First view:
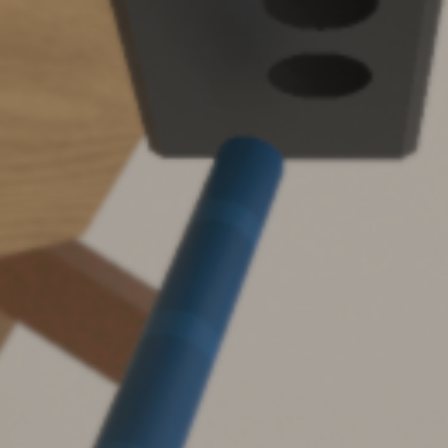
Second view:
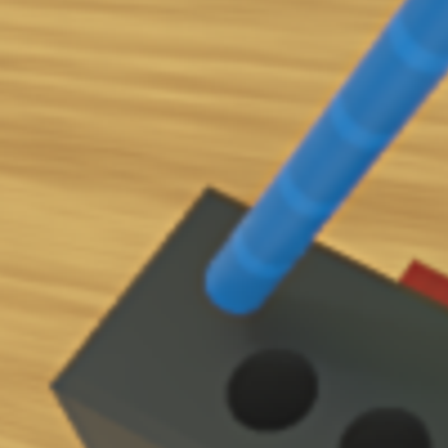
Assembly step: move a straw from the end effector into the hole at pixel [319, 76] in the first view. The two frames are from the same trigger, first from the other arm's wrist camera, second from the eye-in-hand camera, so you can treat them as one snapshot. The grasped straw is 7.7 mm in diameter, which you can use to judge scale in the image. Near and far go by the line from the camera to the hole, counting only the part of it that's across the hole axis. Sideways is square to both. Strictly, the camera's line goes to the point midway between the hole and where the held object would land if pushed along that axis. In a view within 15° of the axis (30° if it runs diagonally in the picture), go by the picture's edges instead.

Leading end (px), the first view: [250, 162]
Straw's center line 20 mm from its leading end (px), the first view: [199, 294]
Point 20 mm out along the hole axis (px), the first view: [319, 256]
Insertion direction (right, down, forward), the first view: [0.00, -0.91, 0.42]
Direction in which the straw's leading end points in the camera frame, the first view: [0.22, -0.62, 0.75]
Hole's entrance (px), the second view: [272, 389]
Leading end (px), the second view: [236, 284]
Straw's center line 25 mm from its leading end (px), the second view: [309, 188]
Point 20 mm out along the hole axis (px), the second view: [245, 310]
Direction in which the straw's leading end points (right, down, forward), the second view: [-0.47, 0.48, 0.74]
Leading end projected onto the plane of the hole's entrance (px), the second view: [244, 307]
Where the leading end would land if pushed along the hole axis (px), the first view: [252, 113]

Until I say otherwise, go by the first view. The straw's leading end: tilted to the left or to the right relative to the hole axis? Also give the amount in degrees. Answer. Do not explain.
Right, 13.3 degrees

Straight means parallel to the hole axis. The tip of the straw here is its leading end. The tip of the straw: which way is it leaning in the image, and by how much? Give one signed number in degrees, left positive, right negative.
-13.3°

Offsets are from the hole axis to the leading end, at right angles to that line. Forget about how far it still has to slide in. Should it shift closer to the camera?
Yes

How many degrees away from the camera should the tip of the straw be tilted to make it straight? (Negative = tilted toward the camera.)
-24.9°

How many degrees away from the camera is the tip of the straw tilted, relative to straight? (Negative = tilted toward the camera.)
24.9°

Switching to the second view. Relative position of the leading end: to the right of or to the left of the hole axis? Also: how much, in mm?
0.0 mm

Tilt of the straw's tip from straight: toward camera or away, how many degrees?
Away, 11.9°

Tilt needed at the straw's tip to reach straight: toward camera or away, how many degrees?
Toward, 11.9°
